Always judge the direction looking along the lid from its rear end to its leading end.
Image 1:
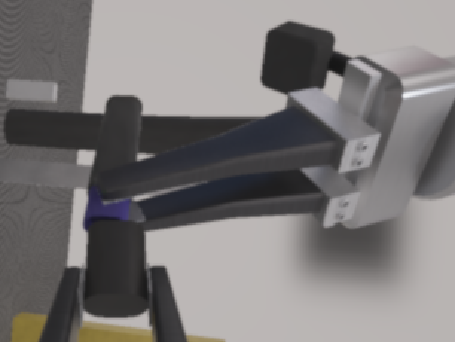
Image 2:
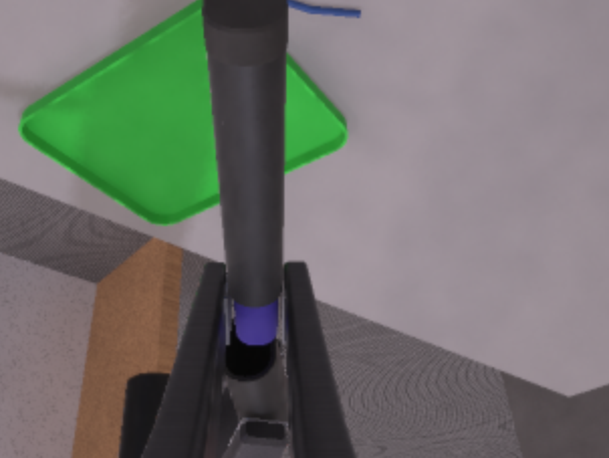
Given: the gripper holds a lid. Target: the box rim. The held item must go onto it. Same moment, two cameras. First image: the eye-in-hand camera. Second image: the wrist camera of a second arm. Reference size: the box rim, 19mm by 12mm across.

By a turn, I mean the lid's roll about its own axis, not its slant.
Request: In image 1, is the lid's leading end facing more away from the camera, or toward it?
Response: Away

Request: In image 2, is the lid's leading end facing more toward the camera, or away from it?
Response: Toward

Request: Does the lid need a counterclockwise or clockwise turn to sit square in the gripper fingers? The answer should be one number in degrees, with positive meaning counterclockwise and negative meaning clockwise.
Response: 1
